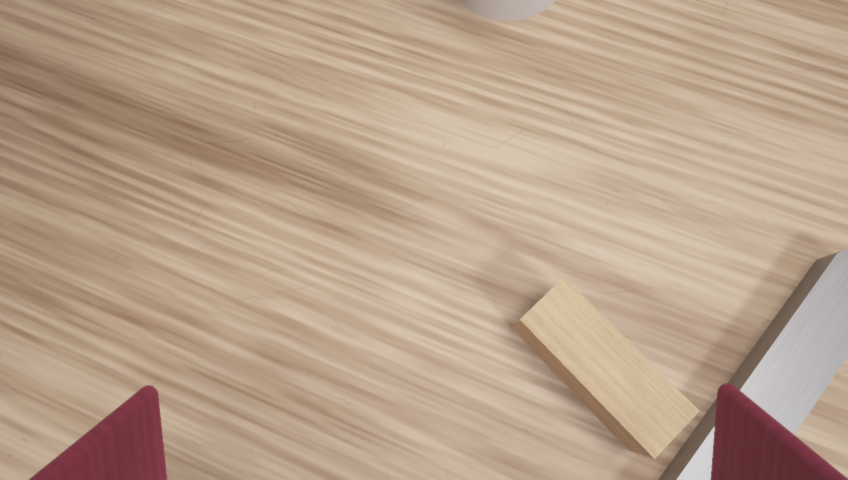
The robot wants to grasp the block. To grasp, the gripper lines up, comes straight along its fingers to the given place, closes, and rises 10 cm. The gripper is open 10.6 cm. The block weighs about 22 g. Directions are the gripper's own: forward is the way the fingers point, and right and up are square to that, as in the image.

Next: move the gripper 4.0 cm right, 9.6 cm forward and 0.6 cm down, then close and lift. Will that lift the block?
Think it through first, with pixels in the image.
Open fingertips: (402, 317) and (695, 315)
Their height above the table: 1.8 cm
Way in: clear.
The fingers overlap it by 1.5 cm from their tips.
Width at the pads: 3.8 cm
Once gripped, the pads press on it about 5° from head-on.
Weight: about 22 g
Center of mass: (596, 365)
The pads can hold that.
Answer: Yes.
